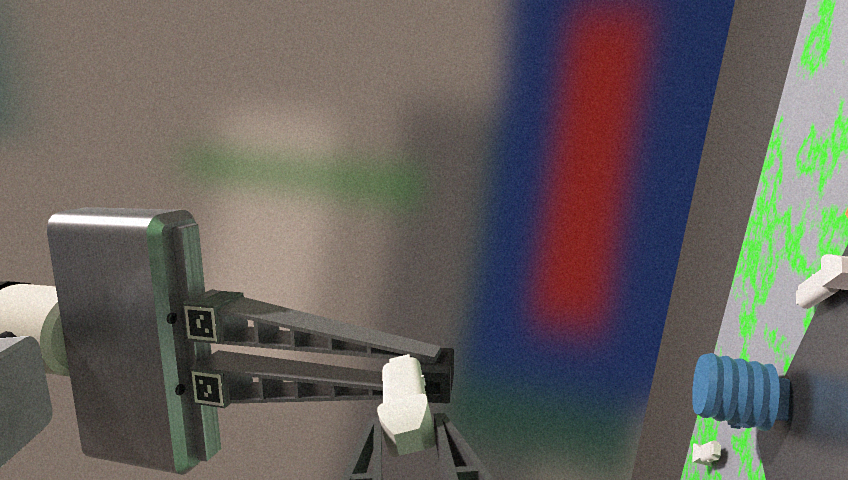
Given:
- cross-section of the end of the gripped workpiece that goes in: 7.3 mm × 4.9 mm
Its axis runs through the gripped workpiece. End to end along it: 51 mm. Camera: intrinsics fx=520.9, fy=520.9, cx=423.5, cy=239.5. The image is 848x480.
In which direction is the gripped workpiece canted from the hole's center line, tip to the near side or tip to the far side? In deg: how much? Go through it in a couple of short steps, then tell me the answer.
Tip at (400, 362)
50 mm back along its center line: (408, 439)
If it were straight, that would be at (370, 441)
The difference has a component of 10.6 px to the near side
At about 3.3 px/mm, that's 10.6 / 3.3 = 3.2 mm
Its rear end leans asin(3.2 / 50) = 4° that way, so its tip points to the far side
So: far side, 4°
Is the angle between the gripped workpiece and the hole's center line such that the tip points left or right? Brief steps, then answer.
Tip at (400, 362)
50 mm back along its center line: (408, 439)
If it were straight, that would be at (370, 441)
The difference has a component of 36.2 px right
At about 3.72 px/mm, that's 36.2 / 3.72 = 9.7 mm
Its rear end leans asin(9.7 / 50) = 11° that way, so its tip points left
So: left
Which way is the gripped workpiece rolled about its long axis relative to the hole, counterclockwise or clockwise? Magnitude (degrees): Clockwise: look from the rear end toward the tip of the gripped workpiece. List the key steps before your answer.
Across its tip, its midline runs from (391, 364) to (410, 360)
Matched to the hole, that would run from (390, 362) to (410, 361)
So it's rolled about 11° counterclockwise
So: counterclockwise, 11°
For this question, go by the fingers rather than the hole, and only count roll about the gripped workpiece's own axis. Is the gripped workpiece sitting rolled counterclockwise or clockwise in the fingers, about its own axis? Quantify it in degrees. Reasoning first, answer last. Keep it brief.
Across its tip, its midline runs from (391, 364) to (410, 360)
Square in the fingers, that would run from (390, 362) to (410, 361)
So it's rolled about 11° counterclockwise
So: counterclockwise, 11°
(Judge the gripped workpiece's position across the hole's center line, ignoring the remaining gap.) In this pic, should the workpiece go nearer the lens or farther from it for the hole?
Farther
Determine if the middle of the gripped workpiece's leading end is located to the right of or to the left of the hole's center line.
left
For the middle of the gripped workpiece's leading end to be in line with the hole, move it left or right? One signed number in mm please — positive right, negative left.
13.3
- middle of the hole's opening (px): (430, 387)
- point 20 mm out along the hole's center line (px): (424, 415)
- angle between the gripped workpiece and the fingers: 0°
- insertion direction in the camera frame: [0.12, -0.20, 0.97]
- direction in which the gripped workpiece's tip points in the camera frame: [-0.09, -0.19, 0.98]
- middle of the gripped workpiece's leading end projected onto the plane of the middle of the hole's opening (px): (404, 353)
